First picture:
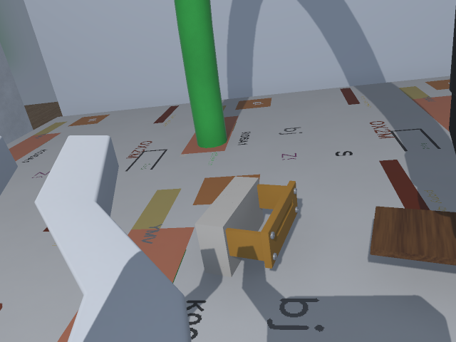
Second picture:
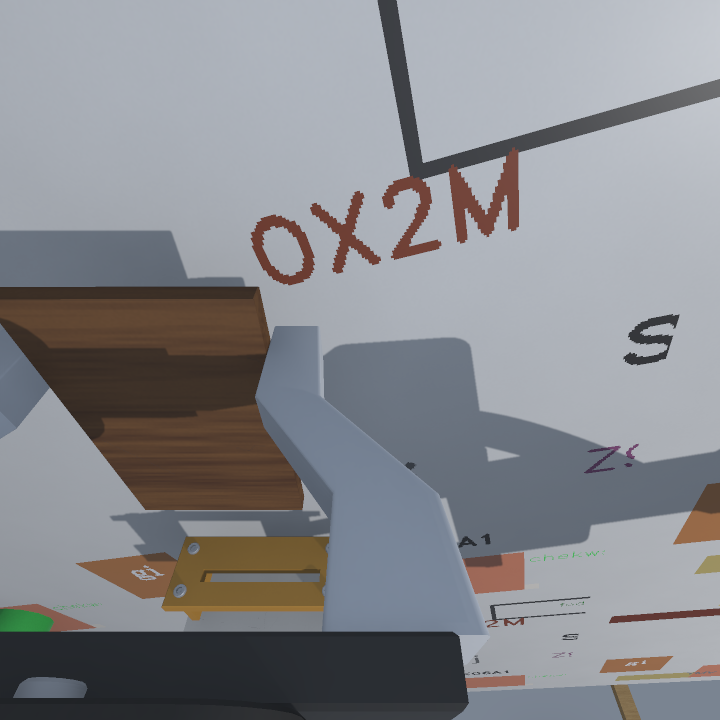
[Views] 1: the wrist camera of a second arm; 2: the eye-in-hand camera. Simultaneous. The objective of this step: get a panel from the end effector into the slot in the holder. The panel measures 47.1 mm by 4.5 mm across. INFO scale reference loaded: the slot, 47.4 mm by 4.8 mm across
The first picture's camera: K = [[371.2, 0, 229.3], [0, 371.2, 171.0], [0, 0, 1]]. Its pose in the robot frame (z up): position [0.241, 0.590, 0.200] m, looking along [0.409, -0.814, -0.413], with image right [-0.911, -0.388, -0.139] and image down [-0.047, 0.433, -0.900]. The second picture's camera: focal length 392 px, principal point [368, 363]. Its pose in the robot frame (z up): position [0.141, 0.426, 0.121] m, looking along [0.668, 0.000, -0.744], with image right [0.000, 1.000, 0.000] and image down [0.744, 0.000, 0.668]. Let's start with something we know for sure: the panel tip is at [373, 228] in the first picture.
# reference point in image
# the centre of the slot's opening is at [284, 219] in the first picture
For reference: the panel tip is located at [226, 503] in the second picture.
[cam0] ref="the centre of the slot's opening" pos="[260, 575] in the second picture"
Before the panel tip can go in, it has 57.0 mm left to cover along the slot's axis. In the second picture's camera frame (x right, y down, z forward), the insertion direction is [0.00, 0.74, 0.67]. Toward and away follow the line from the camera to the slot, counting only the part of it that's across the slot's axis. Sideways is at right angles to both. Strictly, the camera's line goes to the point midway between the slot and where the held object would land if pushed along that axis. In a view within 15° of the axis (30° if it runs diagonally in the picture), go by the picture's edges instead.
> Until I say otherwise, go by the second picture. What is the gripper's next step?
It's lined up and straight, so push it straight in.
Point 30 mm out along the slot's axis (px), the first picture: [328, 223]
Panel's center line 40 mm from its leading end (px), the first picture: [447, 235]
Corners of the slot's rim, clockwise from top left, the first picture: [292, 199], [293, 204], [274, 242], [273, 236]
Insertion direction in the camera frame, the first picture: [-0.91, -0.05, 0.41]
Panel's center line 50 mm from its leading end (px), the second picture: [170, 388]
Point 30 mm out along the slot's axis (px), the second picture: [244, 542]
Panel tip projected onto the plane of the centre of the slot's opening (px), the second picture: [260, 575]
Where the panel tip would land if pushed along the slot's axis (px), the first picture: [284, 219]
